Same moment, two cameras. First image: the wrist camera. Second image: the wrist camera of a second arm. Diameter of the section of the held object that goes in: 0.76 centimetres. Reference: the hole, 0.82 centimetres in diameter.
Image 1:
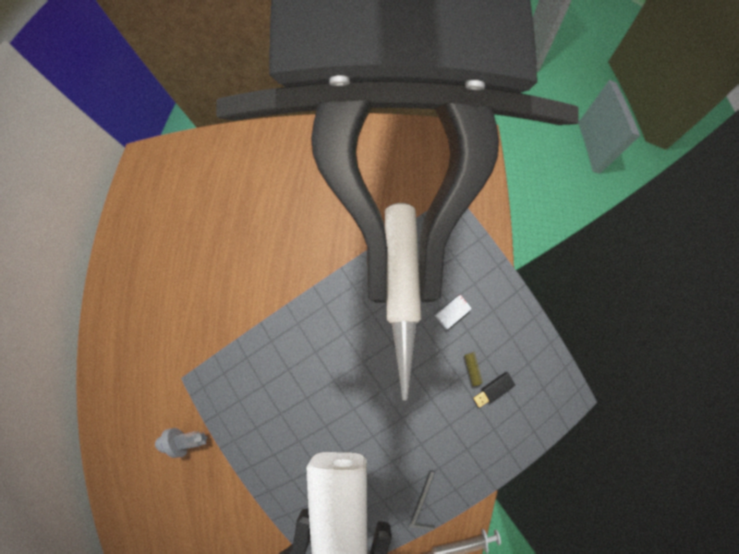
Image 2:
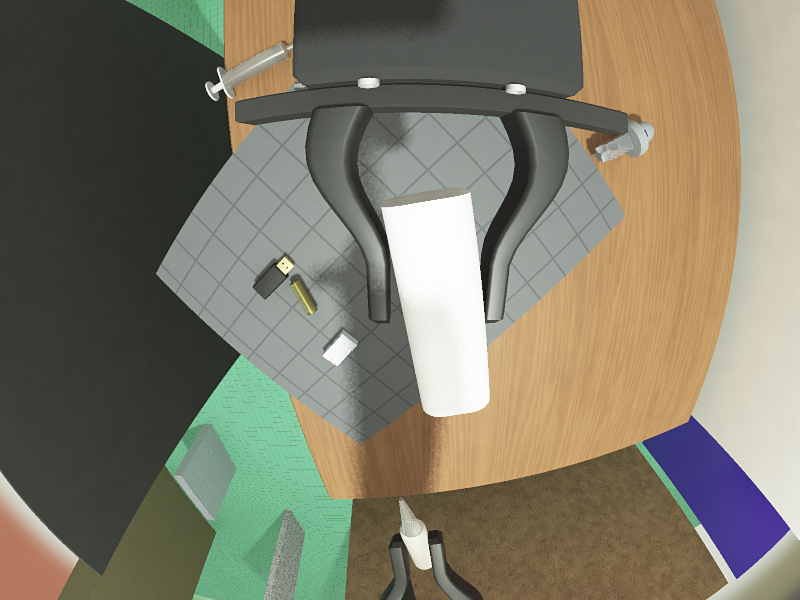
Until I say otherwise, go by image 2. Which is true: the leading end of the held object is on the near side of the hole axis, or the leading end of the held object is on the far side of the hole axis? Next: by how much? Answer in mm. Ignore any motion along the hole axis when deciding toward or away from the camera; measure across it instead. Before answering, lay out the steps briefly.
Image 2: leading end at [400, 499], hole at [448, 399]
Image 1: leading end at [404, 399], hole at [342, 463]
Let g be the gap along the axis, d the offset away from image 2's camera, and s the offset to the right in image 2
s ≈ -23.2 mm
In image 2 it looks 33.5 mm out along the axis: 0.75 g - 0.66 d - 0.09 s = 33.5
In image 1 it looks 19.1 mm out along the axis: 0.94 g + 0.34 d + 0.07 s = 19.1
Solving: g = 27.8 mm, d = -16.0 mm
Answer: 16.0 mm to the near side

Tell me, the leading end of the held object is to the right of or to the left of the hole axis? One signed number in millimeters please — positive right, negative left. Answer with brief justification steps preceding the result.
Leading end at [400, 499], hole at [448, 399]
Gap along the axis ≈ 27.9 mm
Pushed straight in, it lands at [383, 450]
Its miss has a component of 75.4 px left
Scale that way ≈ 3.24 px/mm
Offset = 75.4 / 3.24 = 23.3 mm
Answer: -23.3

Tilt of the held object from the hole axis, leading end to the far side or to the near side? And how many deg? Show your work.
Leading end at [400, 499]
50 mm back along its center line: [421, 551]
If it were straight, that would be at [421, 551]
The difference has a component of 0.0 px to the near side
At about 1.84 px/mm, that's 0.0 / 1.84 = 0.0 mm
Its rear end leans asin(0.0 / 50) = 0° that way
Answer: 0°

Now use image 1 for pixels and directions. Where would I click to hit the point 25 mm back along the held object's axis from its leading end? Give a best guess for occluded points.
[403, 320]

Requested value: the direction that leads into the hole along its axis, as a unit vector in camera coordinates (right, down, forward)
[0.00, 0.97, -0.25]

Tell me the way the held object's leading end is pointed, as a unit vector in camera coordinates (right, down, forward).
[0.00, 0.97, -0.25]

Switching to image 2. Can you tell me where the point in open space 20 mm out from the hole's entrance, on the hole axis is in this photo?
[454, 439]

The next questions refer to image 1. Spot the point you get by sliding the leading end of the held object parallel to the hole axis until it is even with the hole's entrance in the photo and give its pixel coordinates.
[404, 481]

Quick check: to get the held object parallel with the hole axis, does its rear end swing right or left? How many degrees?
0°
